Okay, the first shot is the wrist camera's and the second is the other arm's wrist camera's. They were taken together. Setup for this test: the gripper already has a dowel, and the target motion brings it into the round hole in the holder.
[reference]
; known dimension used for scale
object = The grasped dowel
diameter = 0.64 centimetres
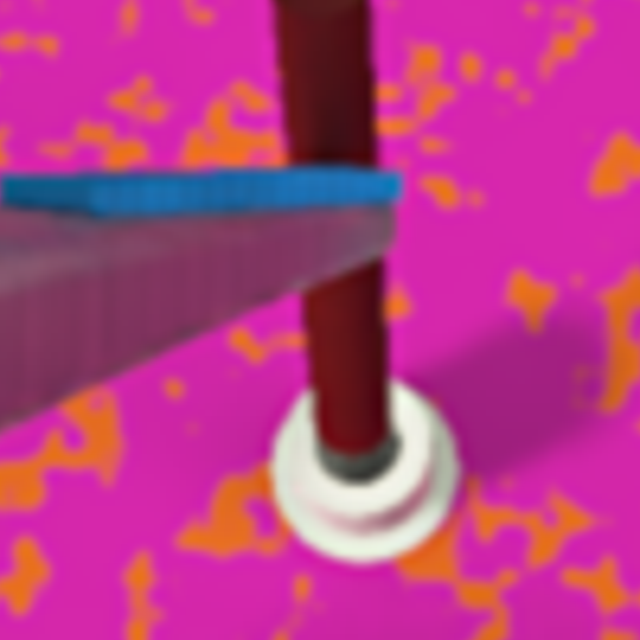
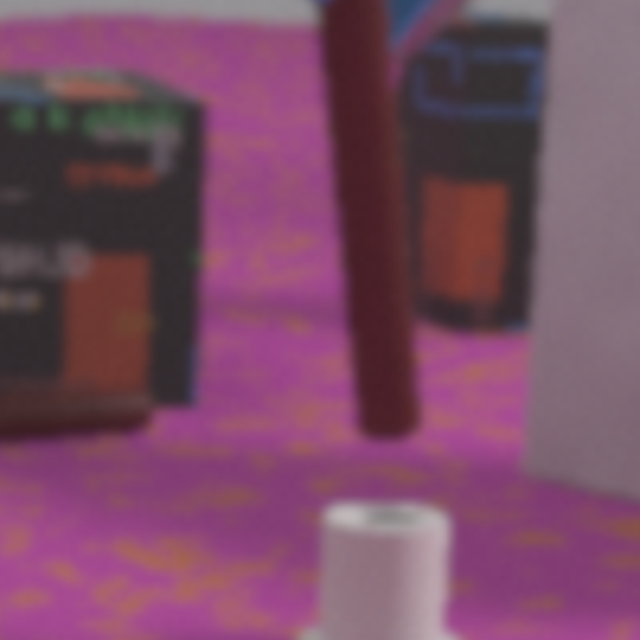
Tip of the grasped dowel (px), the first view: [352, 421]
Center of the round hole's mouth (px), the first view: [357, 442]
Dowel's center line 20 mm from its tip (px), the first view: [342, 280]
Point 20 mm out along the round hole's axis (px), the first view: [343, 394]
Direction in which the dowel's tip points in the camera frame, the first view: [0.03, 0.68, 0.73]
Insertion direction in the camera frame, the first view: [0.04, 0.40, 0.92]
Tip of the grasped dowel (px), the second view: [389, 425]
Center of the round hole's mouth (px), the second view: [386, 517]
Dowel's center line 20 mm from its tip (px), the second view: [372, 236]
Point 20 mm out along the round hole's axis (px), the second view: [396, 311]
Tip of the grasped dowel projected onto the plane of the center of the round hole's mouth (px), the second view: [384, 517]
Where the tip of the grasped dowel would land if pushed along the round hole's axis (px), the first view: [358, 442]
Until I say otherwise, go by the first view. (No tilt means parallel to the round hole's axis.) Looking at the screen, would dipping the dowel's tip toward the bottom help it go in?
No
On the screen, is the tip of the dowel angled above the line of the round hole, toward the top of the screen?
No
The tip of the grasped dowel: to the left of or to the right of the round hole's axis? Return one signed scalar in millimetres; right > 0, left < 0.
0
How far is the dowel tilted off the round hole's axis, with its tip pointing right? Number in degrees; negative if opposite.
-0.5
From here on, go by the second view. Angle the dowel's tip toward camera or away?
toward
